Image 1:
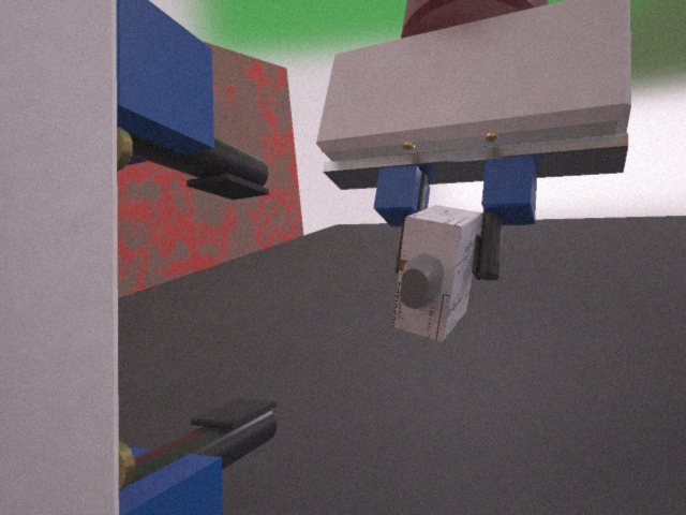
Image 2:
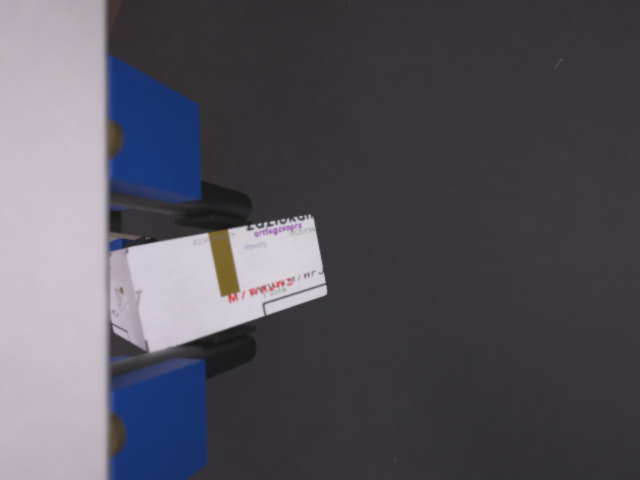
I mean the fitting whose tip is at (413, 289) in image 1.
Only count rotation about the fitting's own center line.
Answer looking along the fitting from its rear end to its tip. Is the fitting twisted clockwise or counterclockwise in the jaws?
counterclockwise
